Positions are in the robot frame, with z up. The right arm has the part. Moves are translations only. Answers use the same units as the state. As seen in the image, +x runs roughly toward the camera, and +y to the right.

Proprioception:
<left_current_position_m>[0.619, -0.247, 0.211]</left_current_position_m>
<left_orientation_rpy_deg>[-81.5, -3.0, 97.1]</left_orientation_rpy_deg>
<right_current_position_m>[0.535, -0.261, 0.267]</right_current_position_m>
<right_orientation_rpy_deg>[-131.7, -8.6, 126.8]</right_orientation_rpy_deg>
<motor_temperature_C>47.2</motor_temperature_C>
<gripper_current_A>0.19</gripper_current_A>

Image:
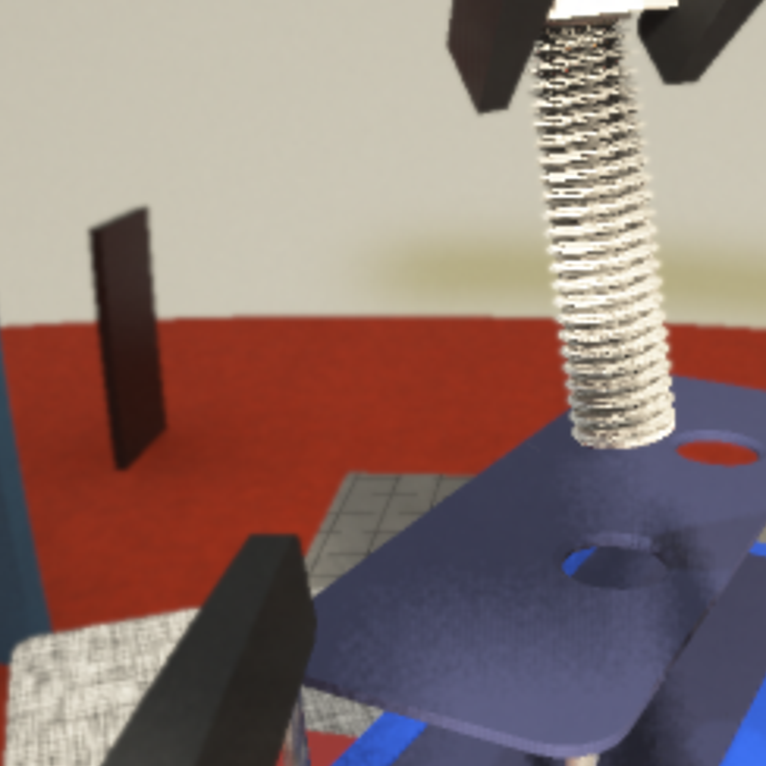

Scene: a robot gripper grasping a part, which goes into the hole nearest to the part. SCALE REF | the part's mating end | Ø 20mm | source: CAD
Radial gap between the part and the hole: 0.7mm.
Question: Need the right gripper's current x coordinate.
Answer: 0.535

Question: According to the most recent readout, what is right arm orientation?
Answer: [-131.7, -8.6, 126.8]
